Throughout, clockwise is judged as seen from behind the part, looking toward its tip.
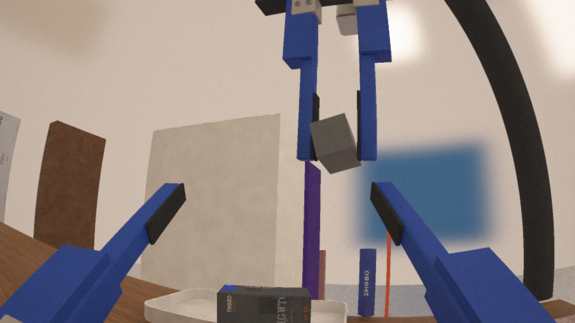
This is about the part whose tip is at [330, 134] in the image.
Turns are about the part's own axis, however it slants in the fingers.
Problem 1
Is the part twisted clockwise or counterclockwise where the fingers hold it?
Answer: clockwise

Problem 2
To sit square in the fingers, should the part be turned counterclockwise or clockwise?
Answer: counterclockwise
